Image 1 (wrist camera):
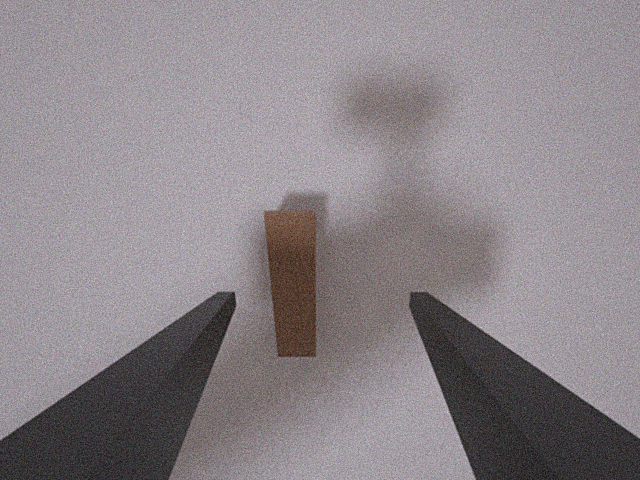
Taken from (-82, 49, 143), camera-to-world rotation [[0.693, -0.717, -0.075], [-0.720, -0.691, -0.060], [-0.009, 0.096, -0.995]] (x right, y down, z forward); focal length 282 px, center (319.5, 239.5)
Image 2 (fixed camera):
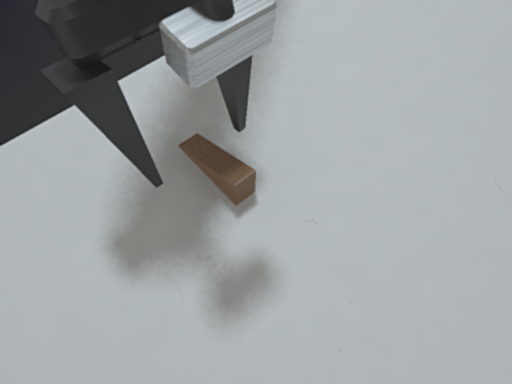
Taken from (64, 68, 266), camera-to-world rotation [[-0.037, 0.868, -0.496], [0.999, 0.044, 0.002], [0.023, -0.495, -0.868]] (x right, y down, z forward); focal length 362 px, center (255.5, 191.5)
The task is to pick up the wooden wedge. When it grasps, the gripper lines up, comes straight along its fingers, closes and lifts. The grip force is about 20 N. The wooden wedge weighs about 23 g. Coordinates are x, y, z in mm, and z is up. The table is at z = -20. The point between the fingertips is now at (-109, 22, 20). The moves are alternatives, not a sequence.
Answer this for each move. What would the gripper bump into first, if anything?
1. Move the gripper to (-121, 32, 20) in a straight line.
Nothing
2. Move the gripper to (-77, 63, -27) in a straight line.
The table
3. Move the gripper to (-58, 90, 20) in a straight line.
Nothing
